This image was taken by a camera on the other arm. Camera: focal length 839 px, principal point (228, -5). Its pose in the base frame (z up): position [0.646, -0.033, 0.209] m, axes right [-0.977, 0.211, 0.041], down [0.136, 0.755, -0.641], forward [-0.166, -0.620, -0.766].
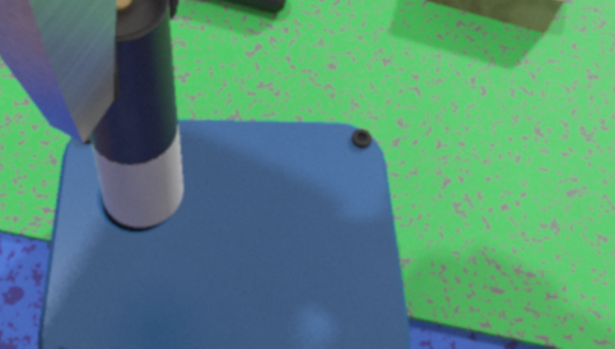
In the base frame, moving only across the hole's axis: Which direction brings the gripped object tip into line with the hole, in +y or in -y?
-y

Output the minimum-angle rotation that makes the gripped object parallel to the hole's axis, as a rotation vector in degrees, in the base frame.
[-4, -2, 0]

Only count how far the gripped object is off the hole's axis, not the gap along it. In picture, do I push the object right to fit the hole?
No

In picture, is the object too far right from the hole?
Yes

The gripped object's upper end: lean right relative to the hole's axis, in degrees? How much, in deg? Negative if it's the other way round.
-2

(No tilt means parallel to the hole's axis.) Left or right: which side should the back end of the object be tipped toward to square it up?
Right

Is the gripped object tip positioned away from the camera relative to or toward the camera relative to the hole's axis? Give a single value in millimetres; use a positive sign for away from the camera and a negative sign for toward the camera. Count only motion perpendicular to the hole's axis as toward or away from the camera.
-17

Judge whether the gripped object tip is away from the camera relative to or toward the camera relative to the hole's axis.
toward

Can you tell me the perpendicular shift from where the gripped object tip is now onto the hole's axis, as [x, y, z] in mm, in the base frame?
[0.1, -16.6, 0.0]

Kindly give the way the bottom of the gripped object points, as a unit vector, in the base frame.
[-0.03, 0.07, -1.00]

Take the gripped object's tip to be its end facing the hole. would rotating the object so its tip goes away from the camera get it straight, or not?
yes

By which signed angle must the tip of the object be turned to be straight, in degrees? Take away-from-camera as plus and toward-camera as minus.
+4°
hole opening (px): (137, 195)
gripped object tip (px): (143, 191)
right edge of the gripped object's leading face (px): (182, 186)
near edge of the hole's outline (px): (140, 230)
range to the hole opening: 19.3 cm
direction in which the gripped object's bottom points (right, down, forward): [0.00, 0.69, 0.73]
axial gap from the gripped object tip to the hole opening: 34 mm
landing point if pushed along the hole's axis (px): (149, 267)
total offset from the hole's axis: 17 mm
